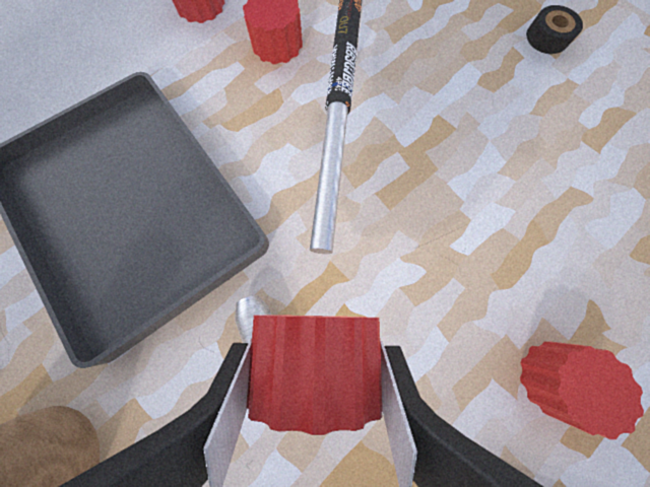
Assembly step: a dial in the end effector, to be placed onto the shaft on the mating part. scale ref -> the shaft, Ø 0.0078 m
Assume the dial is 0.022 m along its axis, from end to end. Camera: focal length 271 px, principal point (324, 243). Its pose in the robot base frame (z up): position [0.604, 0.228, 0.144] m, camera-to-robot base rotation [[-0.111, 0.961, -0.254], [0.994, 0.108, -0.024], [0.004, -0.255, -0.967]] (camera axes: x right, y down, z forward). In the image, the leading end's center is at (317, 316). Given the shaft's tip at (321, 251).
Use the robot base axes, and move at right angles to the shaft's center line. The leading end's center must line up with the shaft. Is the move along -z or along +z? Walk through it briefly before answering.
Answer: Move right ≈ -1.1 mm, along [0.00, 1.00, -0.03]
Move farther from the camera ≈ 8.9 mm, along [0.00, -0.03, -1.00]
z: -1.1 × -0.03 + 8.9 × -1.0 = -8.9 mm
So: -z
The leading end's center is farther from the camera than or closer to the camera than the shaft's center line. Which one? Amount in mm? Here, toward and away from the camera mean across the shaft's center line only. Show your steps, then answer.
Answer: Leading end at (317, 316), shaft at (321, 251)
Gap along the axis ≈ 20.5 mm
Pushed straight on, it lands at (325, 244)
Its miss has a component of 6.7 px closer to the camera
Scale that way ≈ 0.76 px/mm
Offset = 6.7 / 0.76 = 8.8 mm
So: Closer, 8.8 mm
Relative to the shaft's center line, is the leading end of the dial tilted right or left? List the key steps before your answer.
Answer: Leading end at (317, 316)
20 mm back along its center line: (315, 396)
If it were straight, that would be at (308, 395)
The difference has a component of 7.2 px right
At about 3.87 px/mm, that's 7.2 / 3.87 = 1.9 mm
Its rear end leans asin(1.9 / 20) = 5° that way, so its leading end points left
So: Left
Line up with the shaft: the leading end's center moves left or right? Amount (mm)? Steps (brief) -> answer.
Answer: Leading end at (317, 316), shaft at (321, 251)
Gap along the axis ≈ 20.5 mm
Pushed straight on, it lands at (325, 244)
Its miss has a component of 3.5 px right
Scale that way ≈ 3.2 px/mm
Offset = 3.5 / 3.2 = 1.1 mm
So: Left, 1.1 mm
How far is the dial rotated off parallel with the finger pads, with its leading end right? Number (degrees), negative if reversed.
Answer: 0
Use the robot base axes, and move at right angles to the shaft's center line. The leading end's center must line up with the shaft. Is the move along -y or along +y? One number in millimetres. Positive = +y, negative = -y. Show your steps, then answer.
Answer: Move right ≈ -1.1 mm, along [0.00, 1.00, -0.03]
Move farther from the camera ≈ 8.9 mm, along [0.00, -0.03, -1.00]
y: -1.1 × 1.0 + 8.9 × -0.03 = -1.4 mm
So: -1.4
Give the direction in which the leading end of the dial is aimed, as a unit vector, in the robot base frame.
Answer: [-1.00, -0.09, 0.01]
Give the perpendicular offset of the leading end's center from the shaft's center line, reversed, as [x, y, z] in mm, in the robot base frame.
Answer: [0.0, -1.4, -8.9]
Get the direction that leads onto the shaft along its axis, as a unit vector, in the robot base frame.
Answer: [-1.00, 0.00, 0.00]
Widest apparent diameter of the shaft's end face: 24 px
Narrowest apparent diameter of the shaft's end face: 5 px
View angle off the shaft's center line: 77°
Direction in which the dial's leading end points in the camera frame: [0.02, -0.97, 0.25]
